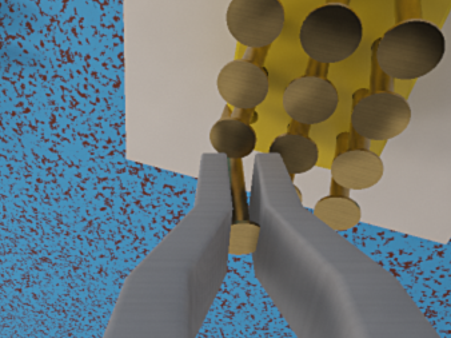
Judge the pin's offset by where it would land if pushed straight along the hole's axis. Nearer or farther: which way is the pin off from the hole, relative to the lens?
Nearer
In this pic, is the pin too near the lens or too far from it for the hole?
Too near
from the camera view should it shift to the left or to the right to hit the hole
to the right
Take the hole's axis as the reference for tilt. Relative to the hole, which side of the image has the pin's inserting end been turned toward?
Left
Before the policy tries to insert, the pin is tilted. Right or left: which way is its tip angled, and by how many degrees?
Left, 18 degrees
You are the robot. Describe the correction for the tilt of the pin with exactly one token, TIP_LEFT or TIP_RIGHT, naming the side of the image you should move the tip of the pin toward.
TIP_RIGHT
